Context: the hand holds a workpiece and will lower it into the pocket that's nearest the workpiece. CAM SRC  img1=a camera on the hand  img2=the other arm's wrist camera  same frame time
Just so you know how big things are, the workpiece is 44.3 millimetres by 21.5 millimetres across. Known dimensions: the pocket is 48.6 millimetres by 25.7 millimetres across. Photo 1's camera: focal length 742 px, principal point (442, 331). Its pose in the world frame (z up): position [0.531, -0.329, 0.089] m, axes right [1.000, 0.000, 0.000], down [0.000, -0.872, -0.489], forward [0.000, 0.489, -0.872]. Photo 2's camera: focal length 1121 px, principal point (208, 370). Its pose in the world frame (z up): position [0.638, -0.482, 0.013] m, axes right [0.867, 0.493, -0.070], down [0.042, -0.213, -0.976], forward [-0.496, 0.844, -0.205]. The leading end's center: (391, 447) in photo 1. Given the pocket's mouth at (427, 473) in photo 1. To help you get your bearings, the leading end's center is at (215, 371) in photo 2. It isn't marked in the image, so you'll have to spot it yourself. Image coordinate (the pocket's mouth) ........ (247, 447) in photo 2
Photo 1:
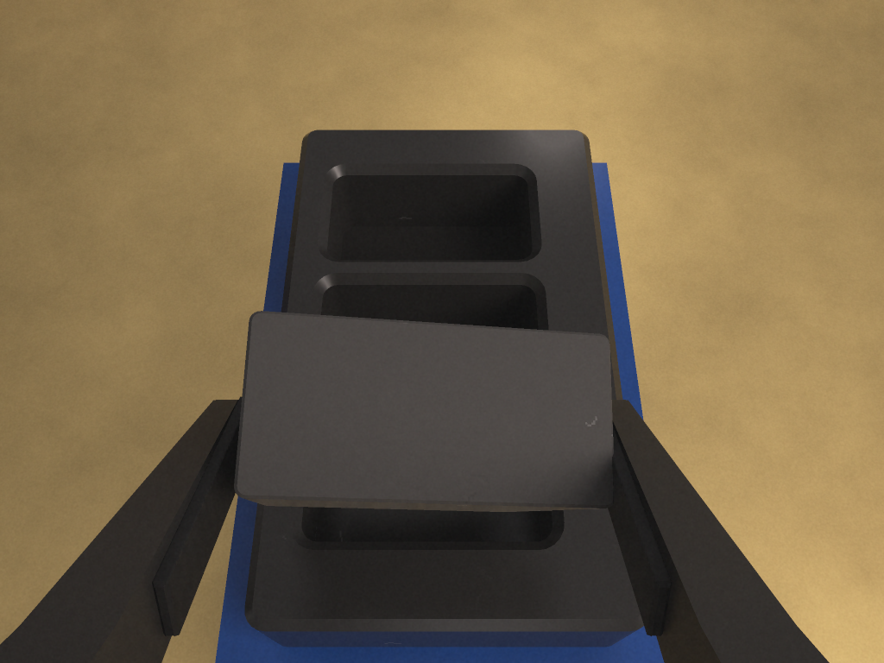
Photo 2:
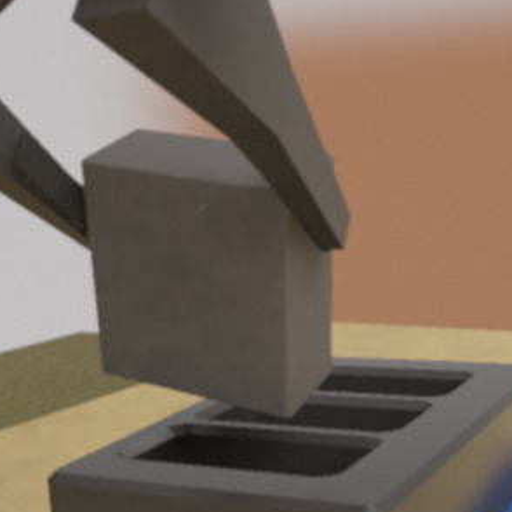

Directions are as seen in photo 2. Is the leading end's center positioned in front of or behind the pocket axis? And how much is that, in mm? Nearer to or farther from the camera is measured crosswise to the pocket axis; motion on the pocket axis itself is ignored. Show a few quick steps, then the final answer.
Photo 2: leading end at (215, 371), pocket at (247, 447)
Photo 1: leading end at (391, 447), pocket at (427, 473)
Let g be the gap along the axis, d the offset away from photo 2's camera, and s the offset to the right in photo 2
s ≈ -5.5 mm
In photo 2 it looks 16.3 mm out along the axis: 0.96 g + 0.27 d = 16.3
In photo 1 it looks 5.0 mm out along the axis: 0.32 g + 0.85 d + 0.41 s = 5.0
Solving: g = 16.3 mm, d = 2.4 mm
=> 2.4 mm behind
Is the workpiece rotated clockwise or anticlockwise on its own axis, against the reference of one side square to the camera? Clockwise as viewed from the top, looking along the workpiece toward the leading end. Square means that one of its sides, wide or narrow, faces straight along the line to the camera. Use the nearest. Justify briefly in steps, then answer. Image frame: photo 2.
Across its leading end, its midline runs from (127, 351) to (312, 394)
Square to the camera, that would run from (111, 376) to (321, 367)
So it's rolled about 30° clockwise
=> clockwise
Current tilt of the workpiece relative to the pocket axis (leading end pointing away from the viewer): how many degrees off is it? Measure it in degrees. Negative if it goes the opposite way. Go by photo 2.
18
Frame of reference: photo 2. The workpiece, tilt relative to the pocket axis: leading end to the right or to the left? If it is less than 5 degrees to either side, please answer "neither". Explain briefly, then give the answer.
Leading end at (215, 371)
30 mm back along its center line: (209, 240)
If it were straight, that would be at (205, 229)
The difference has a component of 3.8 px to the right
At about 4.97 px/mm, that's 3.8 / 4.97 = 0.8 mm
Its top leans asin(0.8 / 30) = 2° that way, so its leading end points to the left
=> neither
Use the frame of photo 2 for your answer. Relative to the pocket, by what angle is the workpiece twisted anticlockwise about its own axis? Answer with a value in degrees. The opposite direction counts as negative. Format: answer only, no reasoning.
0
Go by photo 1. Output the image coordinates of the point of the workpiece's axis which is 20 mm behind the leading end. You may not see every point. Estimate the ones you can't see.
(405, 435)
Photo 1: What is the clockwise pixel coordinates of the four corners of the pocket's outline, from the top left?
(310, 413), (545, 413), (555, 539), (298, 539)
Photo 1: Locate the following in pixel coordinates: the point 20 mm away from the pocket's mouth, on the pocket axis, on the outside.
(425, 436)
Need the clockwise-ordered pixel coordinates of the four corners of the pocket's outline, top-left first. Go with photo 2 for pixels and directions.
(118, 455), (180, 424), (377, 439), (328, 475)
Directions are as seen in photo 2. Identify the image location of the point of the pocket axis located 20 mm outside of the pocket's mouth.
(241, 354)
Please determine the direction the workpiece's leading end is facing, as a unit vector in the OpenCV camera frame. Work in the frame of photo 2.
[0.04, 0.87, 0.50]
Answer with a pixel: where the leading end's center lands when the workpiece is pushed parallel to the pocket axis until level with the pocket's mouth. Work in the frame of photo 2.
(221, 445)
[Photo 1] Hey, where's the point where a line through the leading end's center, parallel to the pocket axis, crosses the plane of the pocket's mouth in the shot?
(396, 476)
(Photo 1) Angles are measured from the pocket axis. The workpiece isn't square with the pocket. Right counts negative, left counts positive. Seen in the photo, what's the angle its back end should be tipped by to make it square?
8°
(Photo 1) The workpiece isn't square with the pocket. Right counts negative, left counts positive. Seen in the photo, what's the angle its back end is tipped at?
-8°
